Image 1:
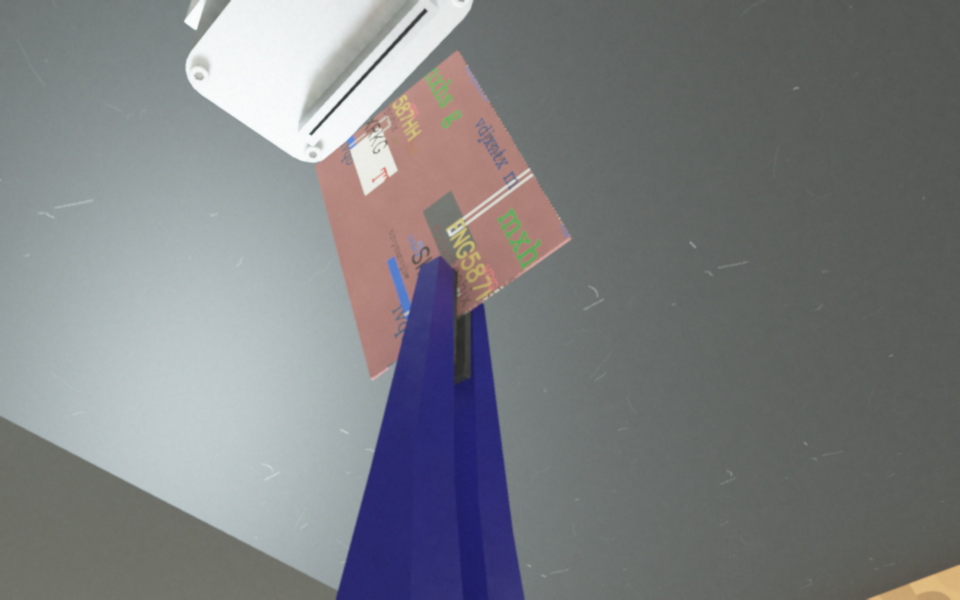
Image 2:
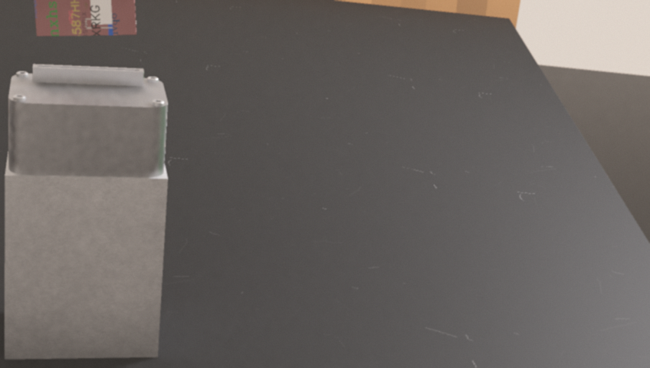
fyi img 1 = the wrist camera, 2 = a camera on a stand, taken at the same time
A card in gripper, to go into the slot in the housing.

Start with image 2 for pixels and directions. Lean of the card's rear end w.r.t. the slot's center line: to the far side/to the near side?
far side

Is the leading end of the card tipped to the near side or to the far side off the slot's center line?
near side

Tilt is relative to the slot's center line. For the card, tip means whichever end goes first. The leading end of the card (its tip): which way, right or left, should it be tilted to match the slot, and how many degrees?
Left, 5°

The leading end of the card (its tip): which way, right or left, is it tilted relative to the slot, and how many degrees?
Right, 5°

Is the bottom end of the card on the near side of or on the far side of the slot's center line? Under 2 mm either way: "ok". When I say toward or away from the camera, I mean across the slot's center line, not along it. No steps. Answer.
far side

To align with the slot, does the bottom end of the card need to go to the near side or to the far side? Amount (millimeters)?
5 mm to the near side

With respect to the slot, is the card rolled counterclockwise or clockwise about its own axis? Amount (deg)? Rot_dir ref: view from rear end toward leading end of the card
10 degrees clockwise

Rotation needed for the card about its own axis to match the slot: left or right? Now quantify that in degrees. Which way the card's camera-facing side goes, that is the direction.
10 degrees right
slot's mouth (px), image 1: [365, 75]
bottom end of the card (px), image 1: [385, 110]
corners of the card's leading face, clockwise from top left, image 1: [318, 162], [453, 52], [455, 54], [320, 164]
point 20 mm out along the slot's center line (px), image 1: [367, 107]
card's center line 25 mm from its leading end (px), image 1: [404, 156]
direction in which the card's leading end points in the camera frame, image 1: [-0.29, -0.67, 0.68]
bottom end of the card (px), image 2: [86, 35]
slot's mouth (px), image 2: [88, 68]
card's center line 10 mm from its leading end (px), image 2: [85, 17]
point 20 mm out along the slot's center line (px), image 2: [89, 32]
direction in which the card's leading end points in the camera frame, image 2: [0.01, 0.96, 0.26]
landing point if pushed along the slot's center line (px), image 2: [85, 65]
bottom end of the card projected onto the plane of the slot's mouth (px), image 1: [382, 82]
